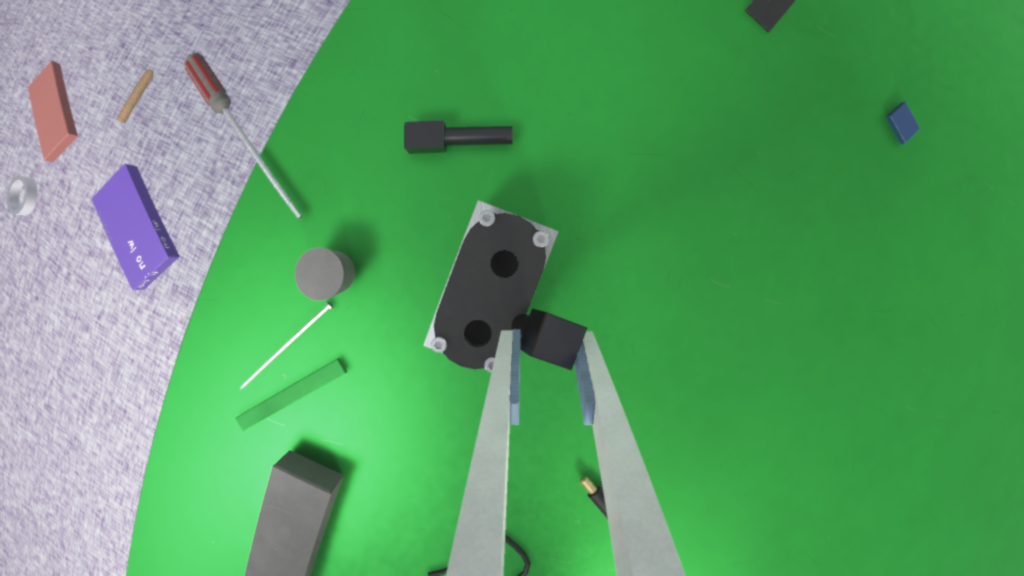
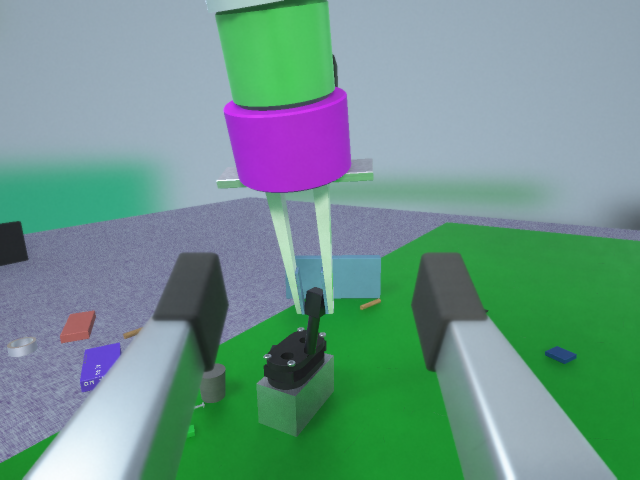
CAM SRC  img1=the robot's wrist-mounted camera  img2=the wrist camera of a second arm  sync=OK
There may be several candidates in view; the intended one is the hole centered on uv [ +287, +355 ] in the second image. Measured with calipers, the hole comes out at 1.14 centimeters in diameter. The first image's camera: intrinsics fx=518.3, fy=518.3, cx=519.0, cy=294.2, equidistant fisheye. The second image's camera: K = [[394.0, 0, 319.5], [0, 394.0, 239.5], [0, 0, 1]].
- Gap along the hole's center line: 3 mm
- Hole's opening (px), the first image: [477, 333]
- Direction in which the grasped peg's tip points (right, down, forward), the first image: [-0.19, -0.03, 0.98]
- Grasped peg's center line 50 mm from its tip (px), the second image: [317, 296]
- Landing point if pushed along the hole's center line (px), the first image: [522, 325]
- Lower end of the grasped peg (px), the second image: [309, 351]
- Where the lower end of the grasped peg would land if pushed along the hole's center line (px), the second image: [309, 354]
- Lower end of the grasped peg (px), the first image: [523, 325]
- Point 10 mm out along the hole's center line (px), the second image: [287, 345]
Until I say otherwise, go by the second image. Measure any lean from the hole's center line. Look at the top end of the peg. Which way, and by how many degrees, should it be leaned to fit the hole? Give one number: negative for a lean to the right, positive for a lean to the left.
+9°
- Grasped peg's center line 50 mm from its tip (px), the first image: [555, 340]
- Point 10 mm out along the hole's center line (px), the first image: [476, 337]
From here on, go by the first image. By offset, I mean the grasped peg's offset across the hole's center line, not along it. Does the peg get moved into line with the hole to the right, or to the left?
left
